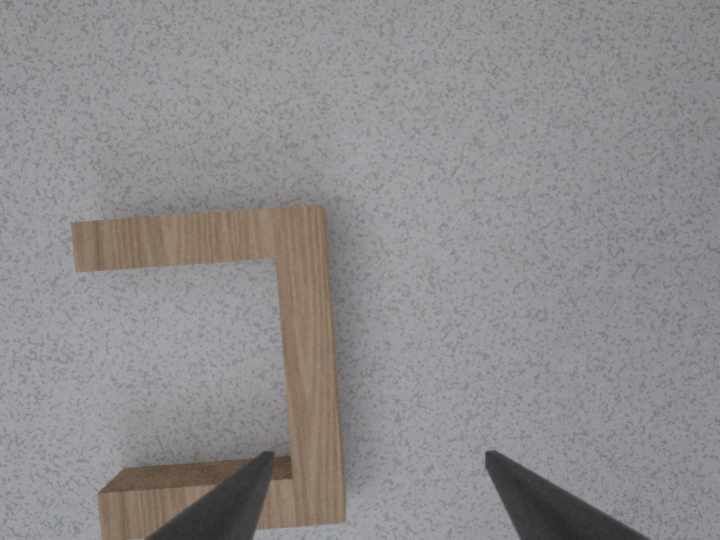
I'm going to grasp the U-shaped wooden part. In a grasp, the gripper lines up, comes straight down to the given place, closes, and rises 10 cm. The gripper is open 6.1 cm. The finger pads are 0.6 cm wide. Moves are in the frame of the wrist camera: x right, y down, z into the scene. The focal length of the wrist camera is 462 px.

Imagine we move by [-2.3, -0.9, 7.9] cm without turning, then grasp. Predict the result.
It's held firmly, and lifts cleanly.
